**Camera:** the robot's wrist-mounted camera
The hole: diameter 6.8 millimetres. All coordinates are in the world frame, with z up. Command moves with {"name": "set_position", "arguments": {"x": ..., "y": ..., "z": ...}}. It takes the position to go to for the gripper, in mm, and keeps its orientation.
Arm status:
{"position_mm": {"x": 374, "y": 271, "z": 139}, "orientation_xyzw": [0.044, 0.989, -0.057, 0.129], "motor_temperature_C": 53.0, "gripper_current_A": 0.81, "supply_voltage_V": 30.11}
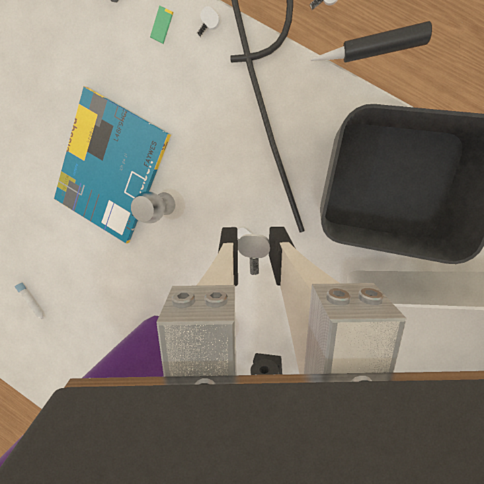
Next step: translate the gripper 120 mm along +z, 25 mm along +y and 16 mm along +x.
{"name": "set_position", "arguments": {"x": 390, "y": 296, "z": 259}}
